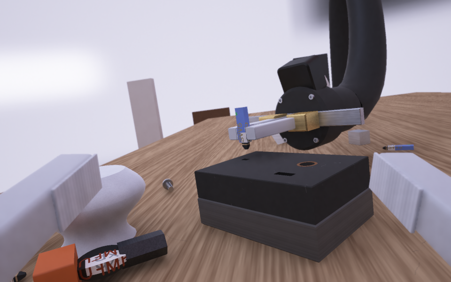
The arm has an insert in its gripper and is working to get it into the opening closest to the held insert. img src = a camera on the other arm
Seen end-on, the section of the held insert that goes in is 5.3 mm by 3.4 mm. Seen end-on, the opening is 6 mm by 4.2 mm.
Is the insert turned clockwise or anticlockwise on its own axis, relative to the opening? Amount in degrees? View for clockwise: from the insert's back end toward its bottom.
Unclear from this view: probably between 18 deg clockwise and 51 deg anticlockwise. A closer look or another angle would help.
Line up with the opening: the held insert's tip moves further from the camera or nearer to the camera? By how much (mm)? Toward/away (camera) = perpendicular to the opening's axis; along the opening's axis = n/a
Unclear from this view: probably between 10.0 mm nearer and 6.0 mm further. A closer look or another angle would help.
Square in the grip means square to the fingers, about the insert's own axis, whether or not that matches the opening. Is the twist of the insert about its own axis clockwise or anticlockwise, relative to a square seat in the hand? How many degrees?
Can't tell exactly from this view: somewhere between 30 deg clockwise and 39 deg anticlockwise. A closer look or another angle would help.
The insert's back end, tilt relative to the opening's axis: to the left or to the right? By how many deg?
1 deg left
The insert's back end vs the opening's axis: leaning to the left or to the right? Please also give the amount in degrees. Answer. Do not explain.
1 deg left
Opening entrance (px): (245, 159)
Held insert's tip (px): (246, 149)
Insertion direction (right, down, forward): [0.14, 0.98, 0.14]
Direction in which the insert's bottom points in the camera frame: [0.14, 0.98, 0.13]
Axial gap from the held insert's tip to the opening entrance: 7.5 mm
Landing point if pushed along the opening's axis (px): (247, 158)
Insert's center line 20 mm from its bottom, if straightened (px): (243, 124)
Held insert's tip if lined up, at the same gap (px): (244, 150)
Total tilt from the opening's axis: 1 deg
